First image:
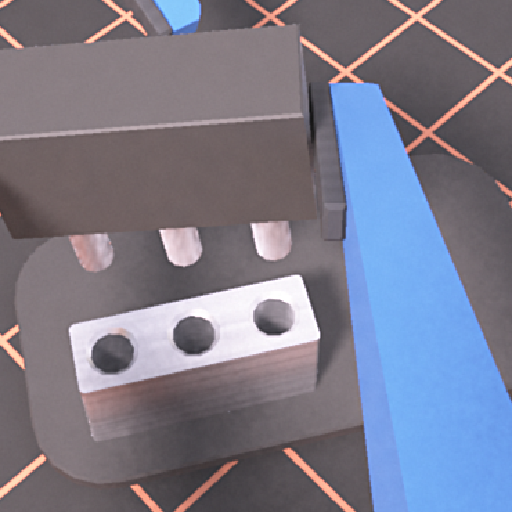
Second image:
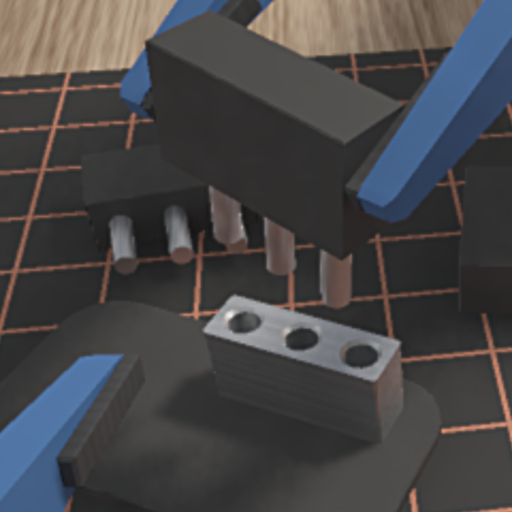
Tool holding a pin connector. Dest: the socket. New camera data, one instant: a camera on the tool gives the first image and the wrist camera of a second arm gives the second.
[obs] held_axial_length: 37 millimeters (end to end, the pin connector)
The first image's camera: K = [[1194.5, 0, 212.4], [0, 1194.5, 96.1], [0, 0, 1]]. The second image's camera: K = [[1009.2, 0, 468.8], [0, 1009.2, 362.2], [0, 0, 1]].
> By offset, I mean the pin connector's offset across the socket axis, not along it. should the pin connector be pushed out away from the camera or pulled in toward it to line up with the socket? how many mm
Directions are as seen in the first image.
pulled in toward the camera, 2 mm
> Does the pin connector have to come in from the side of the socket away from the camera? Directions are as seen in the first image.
Yes
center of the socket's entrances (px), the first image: (193, 332)
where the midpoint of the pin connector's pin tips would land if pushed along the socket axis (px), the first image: (191, 317)
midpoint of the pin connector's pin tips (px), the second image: (280, 265)
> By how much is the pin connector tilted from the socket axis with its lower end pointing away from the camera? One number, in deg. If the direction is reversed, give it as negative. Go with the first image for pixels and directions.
1
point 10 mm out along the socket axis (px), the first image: (190, 297)
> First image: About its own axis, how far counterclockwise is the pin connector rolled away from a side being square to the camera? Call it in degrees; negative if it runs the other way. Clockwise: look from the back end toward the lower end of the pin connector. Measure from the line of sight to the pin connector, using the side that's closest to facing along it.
-16
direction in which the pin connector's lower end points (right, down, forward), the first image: [0.14, 0.61, 0.78]
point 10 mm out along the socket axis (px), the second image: (294, 294)
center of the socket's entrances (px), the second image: (301, 336)
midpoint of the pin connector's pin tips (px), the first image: (184, 250)
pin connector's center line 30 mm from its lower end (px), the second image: (273, 111)
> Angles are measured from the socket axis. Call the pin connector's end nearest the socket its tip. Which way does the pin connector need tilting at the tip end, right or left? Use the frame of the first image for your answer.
Left
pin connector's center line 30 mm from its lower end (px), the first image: (144, 116)
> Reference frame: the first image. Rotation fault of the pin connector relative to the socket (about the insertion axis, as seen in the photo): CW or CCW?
CW
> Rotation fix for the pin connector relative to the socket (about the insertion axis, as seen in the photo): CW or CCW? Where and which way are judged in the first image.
CCW
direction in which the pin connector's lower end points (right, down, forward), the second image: [-0.10, 0.68, 0.72]
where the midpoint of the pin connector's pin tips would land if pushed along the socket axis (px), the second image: (293, 344)
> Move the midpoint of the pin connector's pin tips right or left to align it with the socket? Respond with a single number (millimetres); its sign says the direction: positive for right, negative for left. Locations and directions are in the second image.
2
